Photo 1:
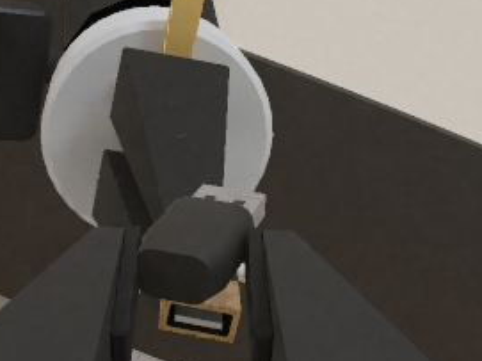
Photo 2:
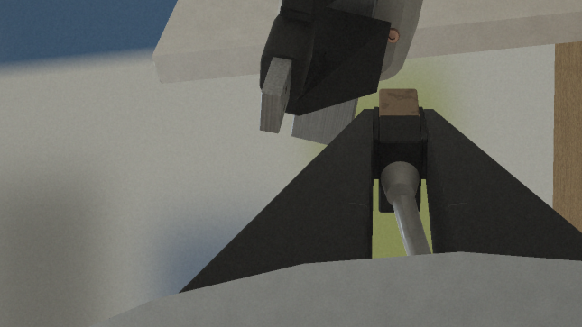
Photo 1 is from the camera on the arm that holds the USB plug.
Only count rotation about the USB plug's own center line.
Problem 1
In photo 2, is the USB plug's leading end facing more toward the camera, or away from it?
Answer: Toward
